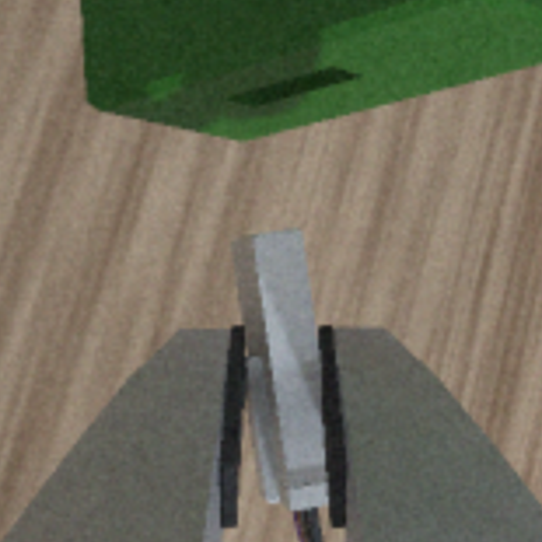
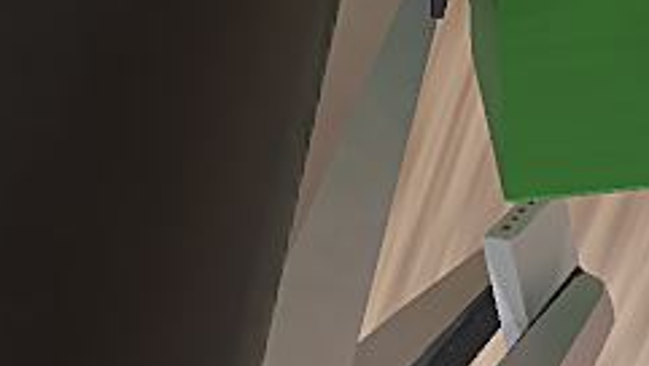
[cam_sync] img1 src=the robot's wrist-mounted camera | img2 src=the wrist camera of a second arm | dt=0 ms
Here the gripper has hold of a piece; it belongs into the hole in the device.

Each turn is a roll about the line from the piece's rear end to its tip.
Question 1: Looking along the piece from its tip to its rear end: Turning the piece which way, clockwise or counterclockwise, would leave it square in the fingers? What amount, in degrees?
Clockwise, 11.1 degrees
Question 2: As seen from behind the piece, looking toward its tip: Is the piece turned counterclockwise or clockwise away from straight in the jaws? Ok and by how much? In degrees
Clockwise, 11.1 degrees
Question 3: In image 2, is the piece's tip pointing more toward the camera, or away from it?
Toward
